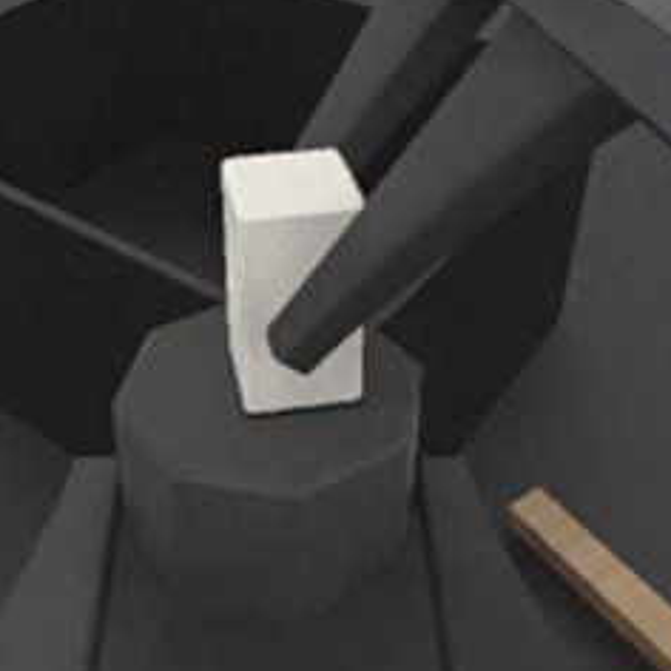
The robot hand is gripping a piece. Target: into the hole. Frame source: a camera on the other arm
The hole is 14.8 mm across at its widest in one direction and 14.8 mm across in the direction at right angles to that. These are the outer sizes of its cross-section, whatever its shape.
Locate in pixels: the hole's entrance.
(293, 374)
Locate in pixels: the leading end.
(293, 372)
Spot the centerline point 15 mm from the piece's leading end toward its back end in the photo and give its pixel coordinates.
(292, 272)
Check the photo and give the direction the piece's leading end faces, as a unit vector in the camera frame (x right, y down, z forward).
[0.02, 0.88, 0.47]
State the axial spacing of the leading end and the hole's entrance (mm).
0
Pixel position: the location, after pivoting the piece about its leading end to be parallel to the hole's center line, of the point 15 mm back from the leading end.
(293, 272)
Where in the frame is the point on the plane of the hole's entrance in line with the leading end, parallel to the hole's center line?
(293, 374)
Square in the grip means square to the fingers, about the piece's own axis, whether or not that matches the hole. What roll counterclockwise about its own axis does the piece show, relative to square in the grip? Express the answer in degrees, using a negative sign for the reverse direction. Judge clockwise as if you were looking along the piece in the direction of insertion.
0
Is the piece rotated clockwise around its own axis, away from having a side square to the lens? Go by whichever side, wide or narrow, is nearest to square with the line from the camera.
No
